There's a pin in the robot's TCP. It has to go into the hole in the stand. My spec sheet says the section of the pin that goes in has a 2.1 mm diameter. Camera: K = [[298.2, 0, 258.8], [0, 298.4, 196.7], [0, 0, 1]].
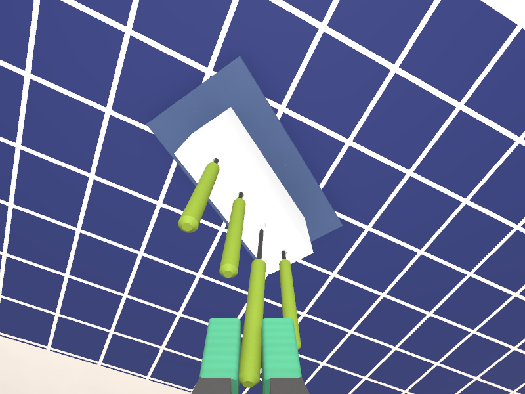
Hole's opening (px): (263,225)
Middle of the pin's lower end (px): (261,228)
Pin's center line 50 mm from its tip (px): (255,299)
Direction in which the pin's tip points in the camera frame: [0.05, -0.44, 0.90]
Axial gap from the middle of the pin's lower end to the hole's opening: 7.0 mm
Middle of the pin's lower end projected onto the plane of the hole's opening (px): (261,221)
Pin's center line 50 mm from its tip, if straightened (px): (261,299)
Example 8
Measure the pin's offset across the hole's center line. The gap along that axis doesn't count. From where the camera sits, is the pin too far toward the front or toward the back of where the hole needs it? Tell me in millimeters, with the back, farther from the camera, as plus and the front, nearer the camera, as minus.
-2.4 mm
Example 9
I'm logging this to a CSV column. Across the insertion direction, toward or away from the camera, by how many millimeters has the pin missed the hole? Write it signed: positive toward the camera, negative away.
2.4
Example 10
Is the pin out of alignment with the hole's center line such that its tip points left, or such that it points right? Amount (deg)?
Right, 2°
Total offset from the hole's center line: 2.5 mm
